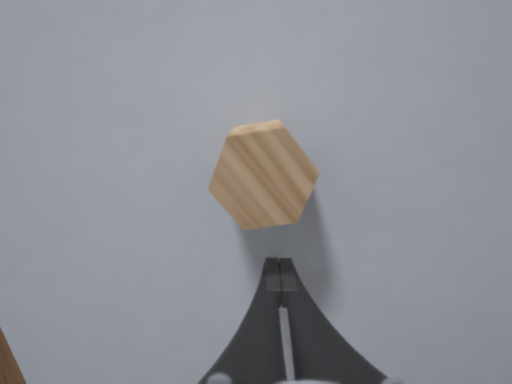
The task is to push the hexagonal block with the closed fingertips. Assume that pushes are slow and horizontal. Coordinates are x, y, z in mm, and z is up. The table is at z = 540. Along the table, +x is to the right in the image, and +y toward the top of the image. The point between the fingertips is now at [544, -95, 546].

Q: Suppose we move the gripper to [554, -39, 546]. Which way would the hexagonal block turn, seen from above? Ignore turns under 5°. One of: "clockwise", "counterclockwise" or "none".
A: counterclockwise
